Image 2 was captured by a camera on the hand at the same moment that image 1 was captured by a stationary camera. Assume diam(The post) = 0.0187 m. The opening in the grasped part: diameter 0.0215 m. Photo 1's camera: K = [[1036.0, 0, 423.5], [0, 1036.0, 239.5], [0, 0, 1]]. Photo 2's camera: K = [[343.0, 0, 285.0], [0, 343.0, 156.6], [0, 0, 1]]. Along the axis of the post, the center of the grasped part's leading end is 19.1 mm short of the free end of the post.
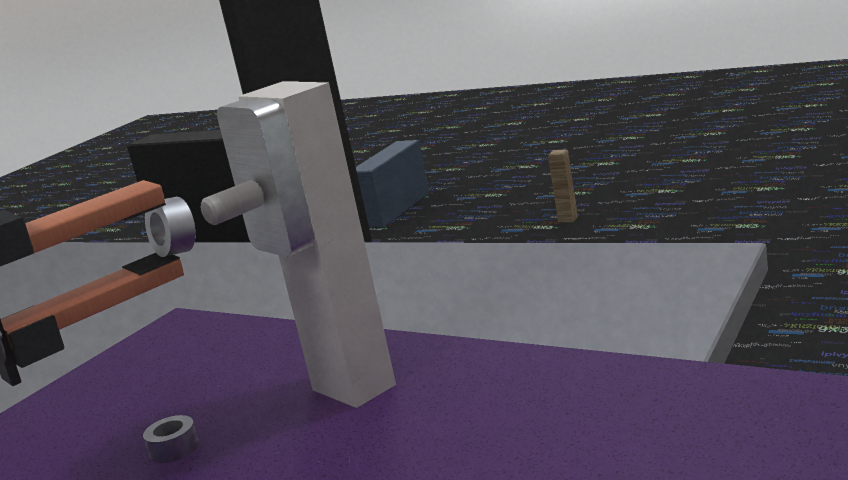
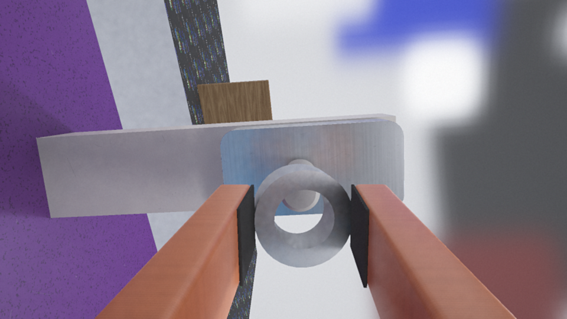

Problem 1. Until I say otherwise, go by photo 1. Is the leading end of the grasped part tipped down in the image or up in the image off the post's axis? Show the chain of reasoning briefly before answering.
Leading end at [182, 224]
10 mm back along its center line: [167, 227]
If it were straight, that would be at [168, 229]
The difference has a component of 2.7 px up in the image
At about 1.6 px/mm, that's 2.7 / 1.6 = 1.7 mm
Its rear end leans asin(1.7 / 10) = 10° that way, so its leading end points down in the image
Answer: Down
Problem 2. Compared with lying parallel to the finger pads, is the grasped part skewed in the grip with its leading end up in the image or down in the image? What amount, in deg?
Down, 9°
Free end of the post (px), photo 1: [207, 212]
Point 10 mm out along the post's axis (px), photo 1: [193, 218]
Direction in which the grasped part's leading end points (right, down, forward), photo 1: [0.77, -0.19, 0.61]
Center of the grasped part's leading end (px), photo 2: [297, 207]
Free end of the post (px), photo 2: [299, 193]
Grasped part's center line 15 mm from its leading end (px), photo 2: [303, 218]
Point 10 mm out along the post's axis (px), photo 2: [299, 199]
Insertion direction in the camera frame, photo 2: [0.05, -0.17, 0.98]
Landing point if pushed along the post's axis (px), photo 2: [298, 194]
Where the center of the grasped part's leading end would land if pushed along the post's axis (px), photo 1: [207, 213]
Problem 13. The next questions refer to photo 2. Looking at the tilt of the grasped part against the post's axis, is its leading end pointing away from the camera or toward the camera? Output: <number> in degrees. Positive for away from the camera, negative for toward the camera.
+3
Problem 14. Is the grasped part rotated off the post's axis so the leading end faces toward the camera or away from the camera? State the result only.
Away
